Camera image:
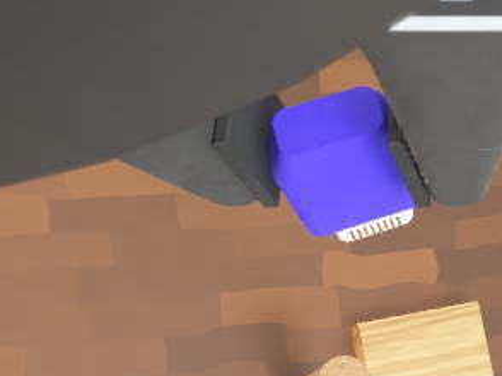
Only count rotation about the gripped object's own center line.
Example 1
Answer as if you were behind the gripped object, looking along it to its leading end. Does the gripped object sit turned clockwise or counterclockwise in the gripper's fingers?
counterclockwise
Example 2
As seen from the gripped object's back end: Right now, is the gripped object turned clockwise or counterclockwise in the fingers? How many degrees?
19° counterclockwise
